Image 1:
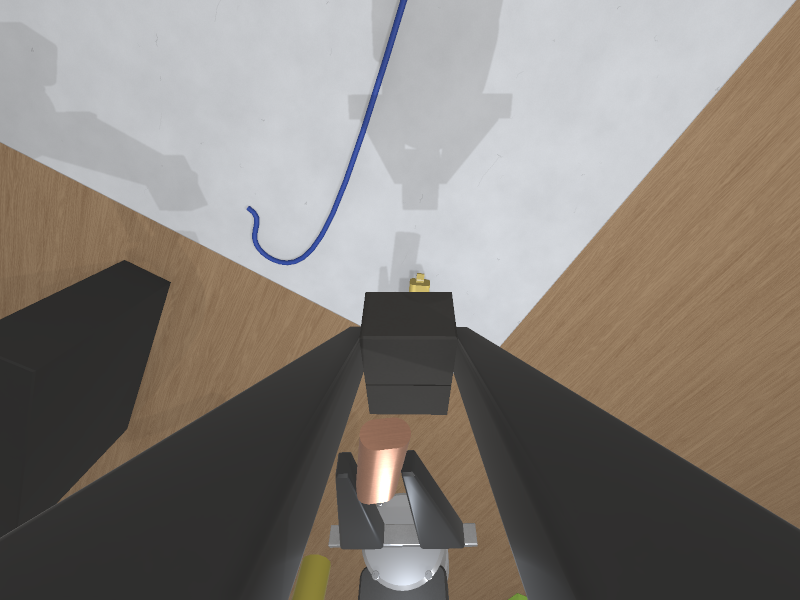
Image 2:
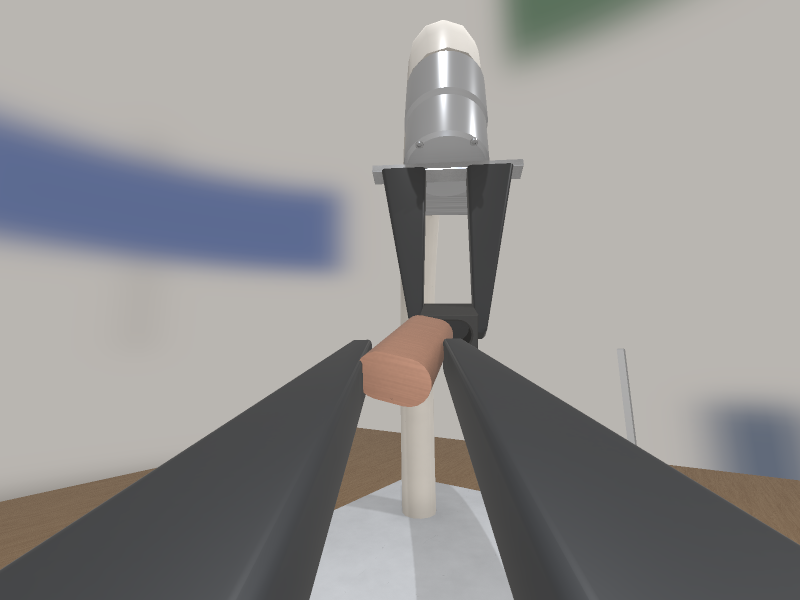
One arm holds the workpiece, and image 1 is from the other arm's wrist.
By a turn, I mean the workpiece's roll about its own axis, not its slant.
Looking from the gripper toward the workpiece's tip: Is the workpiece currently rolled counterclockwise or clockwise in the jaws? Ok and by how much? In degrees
Clockwise, 11 deg
